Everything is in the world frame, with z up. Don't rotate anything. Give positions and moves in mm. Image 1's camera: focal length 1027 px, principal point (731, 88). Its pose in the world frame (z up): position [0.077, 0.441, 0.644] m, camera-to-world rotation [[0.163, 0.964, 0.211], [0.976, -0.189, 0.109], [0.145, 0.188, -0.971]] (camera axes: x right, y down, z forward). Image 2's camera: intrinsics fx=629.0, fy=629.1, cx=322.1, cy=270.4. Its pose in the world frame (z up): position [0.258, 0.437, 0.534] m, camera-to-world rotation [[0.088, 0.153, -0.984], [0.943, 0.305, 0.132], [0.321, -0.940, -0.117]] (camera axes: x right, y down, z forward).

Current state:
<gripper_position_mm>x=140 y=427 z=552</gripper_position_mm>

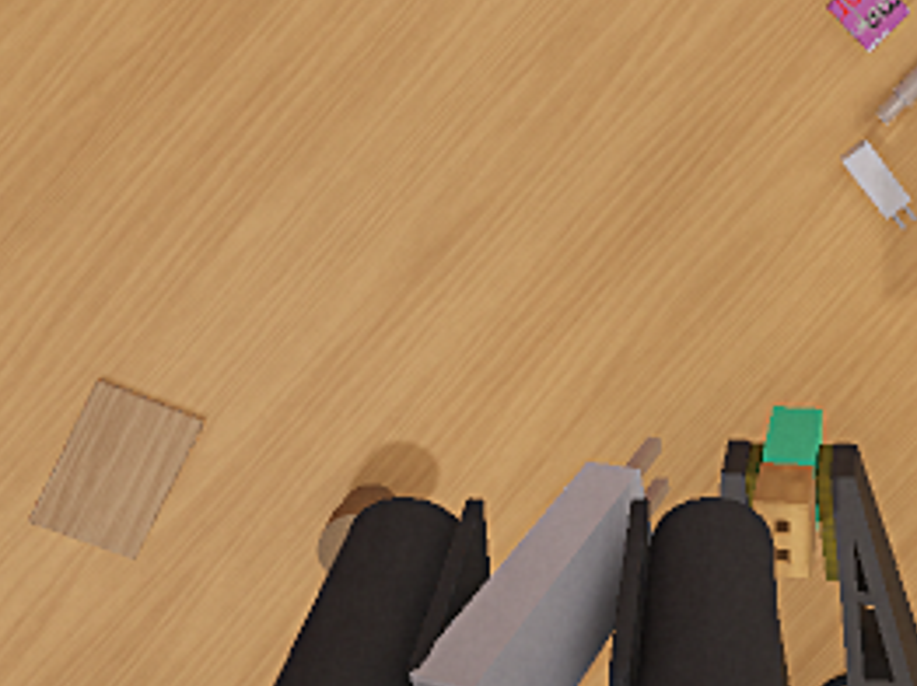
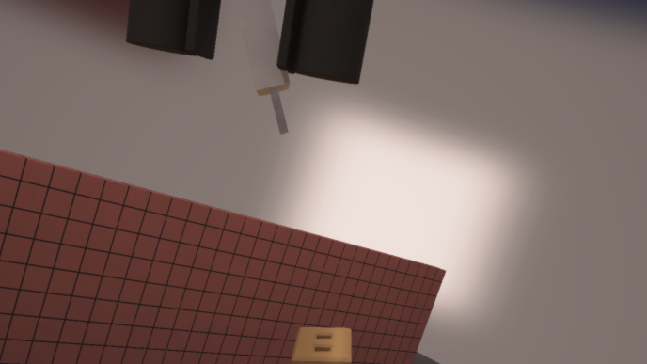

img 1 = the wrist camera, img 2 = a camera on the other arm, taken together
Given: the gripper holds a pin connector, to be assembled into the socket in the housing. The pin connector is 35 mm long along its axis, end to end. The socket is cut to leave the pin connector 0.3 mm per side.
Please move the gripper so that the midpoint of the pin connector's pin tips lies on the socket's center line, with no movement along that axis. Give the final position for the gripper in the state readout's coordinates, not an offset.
x=176 y=432 z=551

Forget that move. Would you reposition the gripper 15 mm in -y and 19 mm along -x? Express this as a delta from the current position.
x=-19 y=-15 z=0
